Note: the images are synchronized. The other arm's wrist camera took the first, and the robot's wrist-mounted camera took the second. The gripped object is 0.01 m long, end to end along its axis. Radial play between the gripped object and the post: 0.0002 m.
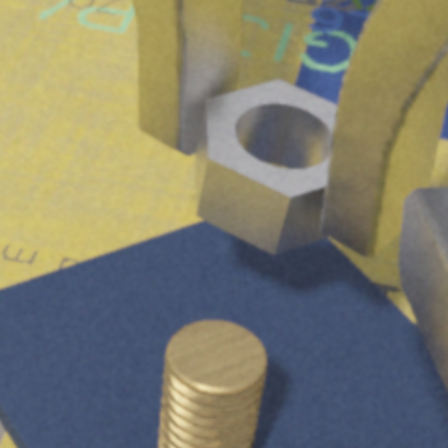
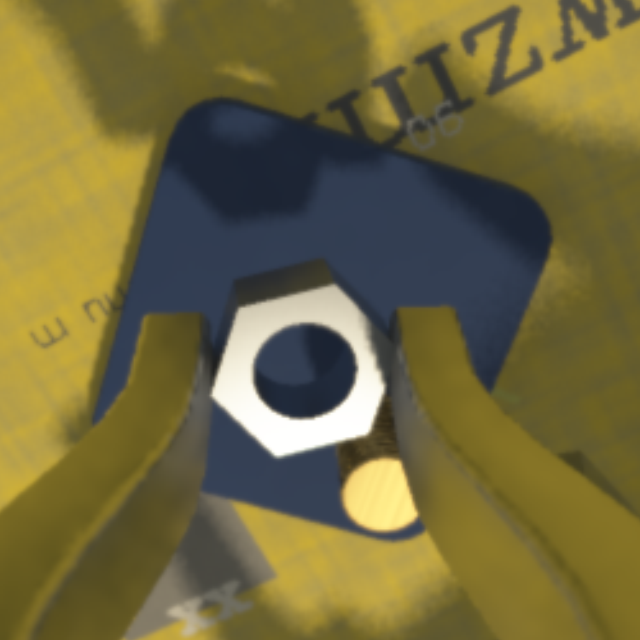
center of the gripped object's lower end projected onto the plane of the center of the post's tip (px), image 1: [266, 213]
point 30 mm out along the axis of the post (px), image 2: [405, 632]
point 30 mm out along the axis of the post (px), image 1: [243, 148]
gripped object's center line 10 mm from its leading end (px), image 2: [304, 371]
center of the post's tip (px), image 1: [217, 353]
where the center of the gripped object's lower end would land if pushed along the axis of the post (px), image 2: [295, 329]
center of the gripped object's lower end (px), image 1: [268, 194]
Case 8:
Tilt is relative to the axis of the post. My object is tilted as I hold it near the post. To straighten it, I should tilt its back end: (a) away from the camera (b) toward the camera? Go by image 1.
a
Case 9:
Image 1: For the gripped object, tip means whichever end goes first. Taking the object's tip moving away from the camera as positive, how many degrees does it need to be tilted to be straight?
-3°
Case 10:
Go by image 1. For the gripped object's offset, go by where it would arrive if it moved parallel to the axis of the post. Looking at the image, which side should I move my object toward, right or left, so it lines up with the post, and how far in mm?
Left, 3.6 mm
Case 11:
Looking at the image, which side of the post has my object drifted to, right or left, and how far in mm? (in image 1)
Right, 3.6 mm
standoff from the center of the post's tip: 3.1 mm
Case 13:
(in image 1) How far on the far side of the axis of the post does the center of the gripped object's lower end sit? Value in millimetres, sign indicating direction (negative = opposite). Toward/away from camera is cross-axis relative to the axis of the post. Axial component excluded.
26.5
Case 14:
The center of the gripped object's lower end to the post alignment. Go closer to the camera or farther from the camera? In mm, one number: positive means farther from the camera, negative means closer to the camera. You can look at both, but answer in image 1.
-26.5
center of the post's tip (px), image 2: [384, 495]
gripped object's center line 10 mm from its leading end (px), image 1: [284, 136]
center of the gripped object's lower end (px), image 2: [295, 339]
